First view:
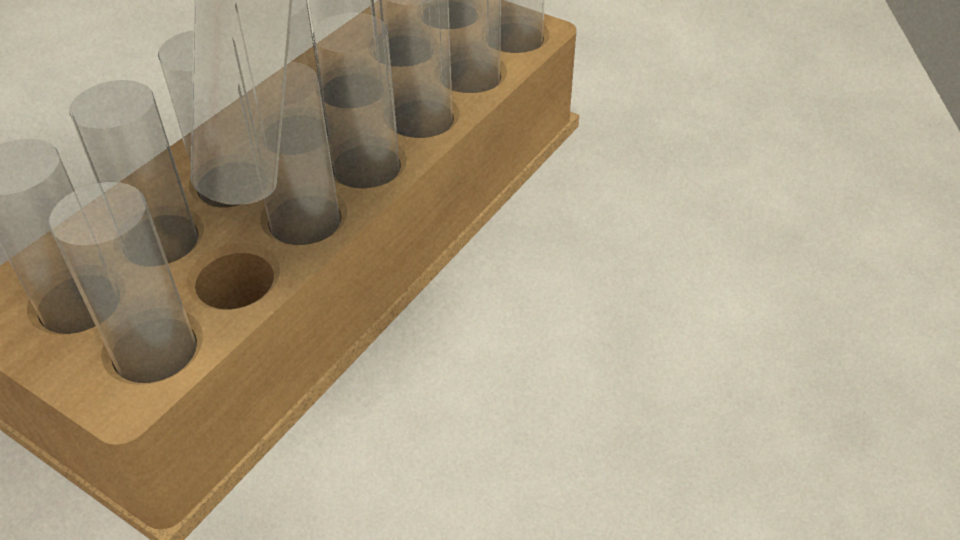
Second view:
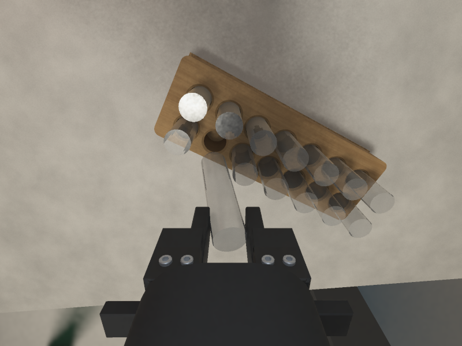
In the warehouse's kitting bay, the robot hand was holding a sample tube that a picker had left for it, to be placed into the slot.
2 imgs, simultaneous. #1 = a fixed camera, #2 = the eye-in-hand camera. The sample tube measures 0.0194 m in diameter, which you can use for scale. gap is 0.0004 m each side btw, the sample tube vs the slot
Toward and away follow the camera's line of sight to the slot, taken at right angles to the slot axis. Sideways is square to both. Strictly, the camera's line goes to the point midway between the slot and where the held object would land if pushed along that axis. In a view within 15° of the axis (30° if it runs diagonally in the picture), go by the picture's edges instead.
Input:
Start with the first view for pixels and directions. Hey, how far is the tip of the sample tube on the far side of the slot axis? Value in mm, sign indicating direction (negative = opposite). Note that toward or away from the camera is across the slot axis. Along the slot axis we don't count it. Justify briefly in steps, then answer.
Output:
The first view: leading end at (234, 183), slot at (233, 275)
The second view: leading end at (213, 162), slot at (215, 141)
Let g be the gap along the axis, d the offset away from the first view's camera, and s the offset to the right in the first view
s ≈ 6.0 mm
In the first view it looks 20.8 mm out along the axis: 0.72 g + 0.7 d - 0.01 s = 20.8
In the second view it looks 15.8 mm out along the axis: 0.29 g - 0.58 d + 0.76 s = 15.8
Solving: g = 32.2 mm, d = -3.3 mm
Final answer: -3.3
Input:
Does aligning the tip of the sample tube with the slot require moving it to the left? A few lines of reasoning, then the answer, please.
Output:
Leading end at (234, 183), slot at (233, 275)
Gap along the axis ≈ 32.1 mm
Pushed straight in, it lands at (258, 277)
Its miss has a component of 23.9 px to the right
Scale that way ≈ 3.98 px/mm
Offset = 23.9 / 3.98 = 6.0 mm
Final answer: Yes
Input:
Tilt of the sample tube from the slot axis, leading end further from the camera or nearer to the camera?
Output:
Nearer
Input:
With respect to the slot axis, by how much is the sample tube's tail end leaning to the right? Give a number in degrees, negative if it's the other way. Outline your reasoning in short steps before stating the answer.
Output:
Leading end at (234, 183)
30 mm back along its center line: (240, 66)
If it were straight, that would be at (205, 74)
The difference has a component of 35.7 px to the right
At about 4.83 px/mm, that's 35.7 / 4.83 = 7.4 mm
Its tail end leans asin(7.4 / 30) = 14° that way, so its leading end points to the left
Final answer: 14
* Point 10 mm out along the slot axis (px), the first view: (225, 248)
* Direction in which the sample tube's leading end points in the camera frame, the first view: [-0.20, 0.78, 0.60]
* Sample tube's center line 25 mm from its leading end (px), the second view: (217, 180)
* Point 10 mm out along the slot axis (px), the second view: (214, 145)
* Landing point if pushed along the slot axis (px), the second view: (215, 149)
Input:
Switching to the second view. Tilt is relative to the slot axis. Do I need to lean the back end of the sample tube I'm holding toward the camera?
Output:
Yes.
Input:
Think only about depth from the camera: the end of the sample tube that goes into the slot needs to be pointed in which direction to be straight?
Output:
Away from the camera
